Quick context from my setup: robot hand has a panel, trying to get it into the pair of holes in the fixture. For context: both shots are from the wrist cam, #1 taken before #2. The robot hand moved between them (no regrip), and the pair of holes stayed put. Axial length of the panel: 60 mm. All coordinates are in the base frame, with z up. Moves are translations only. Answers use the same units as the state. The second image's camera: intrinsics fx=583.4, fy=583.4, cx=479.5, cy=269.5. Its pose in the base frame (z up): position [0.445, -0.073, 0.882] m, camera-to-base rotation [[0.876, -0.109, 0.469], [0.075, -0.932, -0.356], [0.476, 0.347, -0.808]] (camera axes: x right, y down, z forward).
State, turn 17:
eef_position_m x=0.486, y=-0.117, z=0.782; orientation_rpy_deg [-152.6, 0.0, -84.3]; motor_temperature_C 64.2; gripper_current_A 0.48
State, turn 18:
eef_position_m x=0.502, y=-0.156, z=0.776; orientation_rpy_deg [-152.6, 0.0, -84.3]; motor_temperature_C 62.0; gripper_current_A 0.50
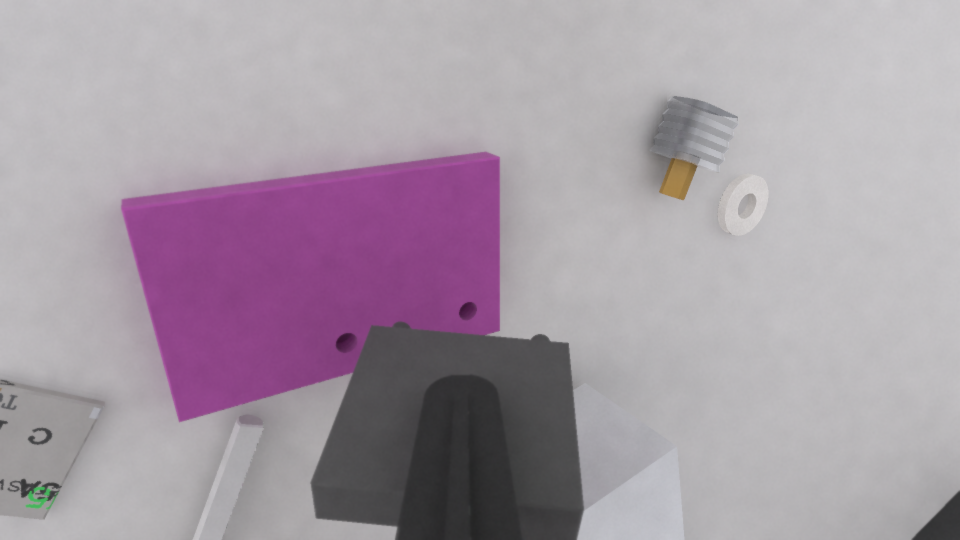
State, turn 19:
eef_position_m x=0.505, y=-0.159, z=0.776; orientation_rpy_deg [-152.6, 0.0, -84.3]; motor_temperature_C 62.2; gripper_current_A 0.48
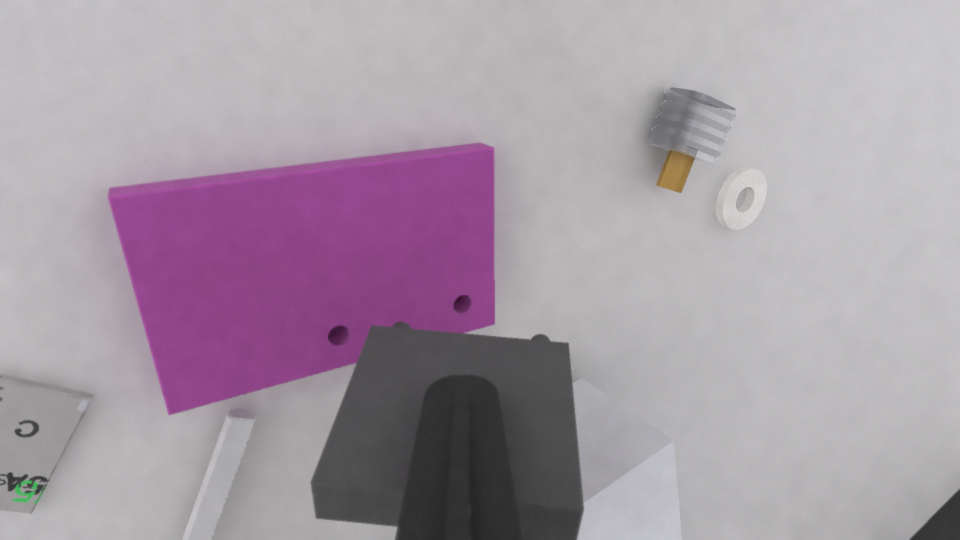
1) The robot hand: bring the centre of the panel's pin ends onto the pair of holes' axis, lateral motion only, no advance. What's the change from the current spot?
x=-0.013, y=-0.002, z=0.000

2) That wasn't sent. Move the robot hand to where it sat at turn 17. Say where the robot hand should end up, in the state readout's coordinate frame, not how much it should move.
x=0.486, y=-0.117, z=0.782

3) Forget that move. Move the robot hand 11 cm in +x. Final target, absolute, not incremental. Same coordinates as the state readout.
x=0.615, y=-0.159, z=0.776
